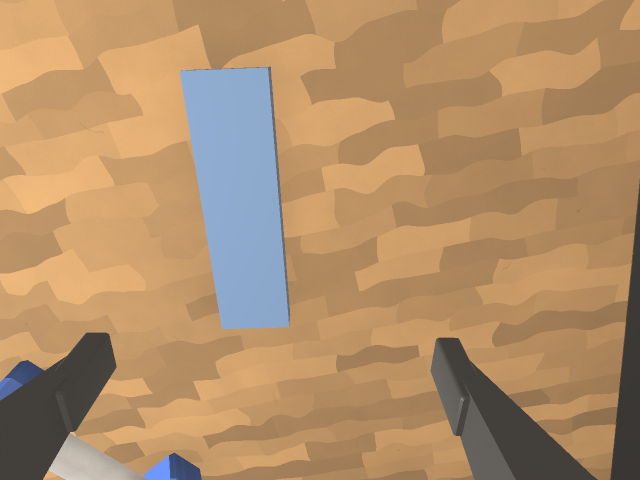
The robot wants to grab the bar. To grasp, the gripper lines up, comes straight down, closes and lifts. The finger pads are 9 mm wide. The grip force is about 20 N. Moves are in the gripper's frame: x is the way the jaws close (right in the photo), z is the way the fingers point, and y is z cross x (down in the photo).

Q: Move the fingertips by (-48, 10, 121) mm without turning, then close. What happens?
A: The fingers miss it, and close on air.
